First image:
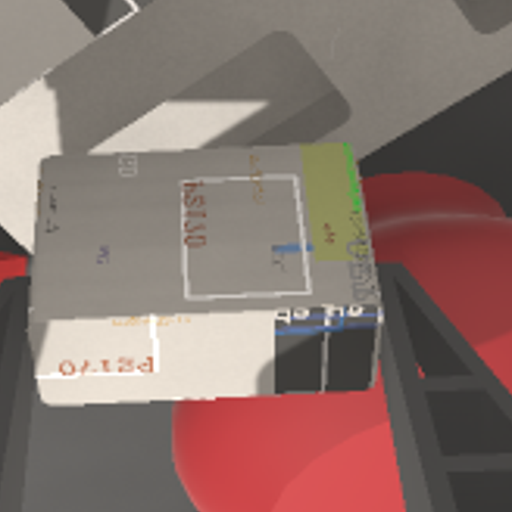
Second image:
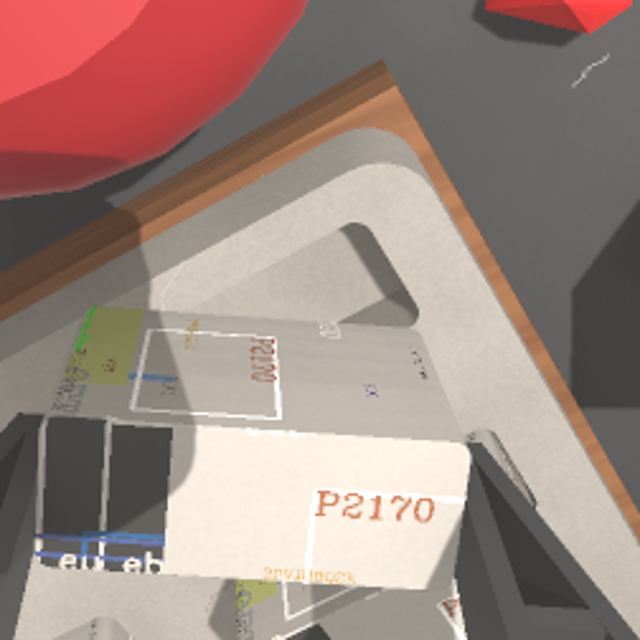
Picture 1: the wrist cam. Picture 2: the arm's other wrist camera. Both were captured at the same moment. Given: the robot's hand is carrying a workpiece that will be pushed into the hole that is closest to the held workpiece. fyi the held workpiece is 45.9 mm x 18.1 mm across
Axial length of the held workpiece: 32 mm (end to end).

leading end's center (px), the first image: (199, 193)
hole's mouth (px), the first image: (195, 150)
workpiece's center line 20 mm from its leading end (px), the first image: (204, 292)
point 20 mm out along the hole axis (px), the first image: (193, 228)
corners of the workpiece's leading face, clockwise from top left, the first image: (37, 155), (356, 141), (349, 228), (51, 242)
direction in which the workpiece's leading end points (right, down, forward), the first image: [-0.04, -0.73, 0.68]
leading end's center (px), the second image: (249, 378)
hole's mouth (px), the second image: (250, 344)
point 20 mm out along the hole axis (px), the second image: (256, 428)
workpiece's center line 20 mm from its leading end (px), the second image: (250, 452)
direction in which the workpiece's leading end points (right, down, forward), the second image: [-0.02, -0.23, 0.97]
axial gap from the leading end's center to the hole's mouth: 10 mm
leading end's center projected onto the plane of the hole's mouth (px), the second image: (246, 338)
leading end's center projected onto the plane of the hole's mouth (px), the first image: (199, 155)

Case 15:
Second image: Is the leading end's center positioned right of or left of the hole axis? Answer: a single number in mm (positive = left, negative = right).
1

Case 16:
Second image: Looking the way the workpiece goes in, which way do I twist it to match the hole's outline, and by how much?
Counterclockwise, 35.4°

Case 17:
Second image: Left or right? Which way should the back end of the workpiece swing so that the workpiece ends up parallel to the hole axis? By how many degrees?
1.0° right

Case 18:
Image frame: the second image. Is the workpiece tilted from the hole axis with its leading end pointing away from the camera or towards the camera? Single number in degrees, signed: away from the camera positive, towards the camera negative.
8.6

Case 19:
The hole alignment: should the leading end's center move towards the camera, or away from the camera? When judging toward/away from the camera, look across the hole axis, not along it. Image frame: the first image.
towards
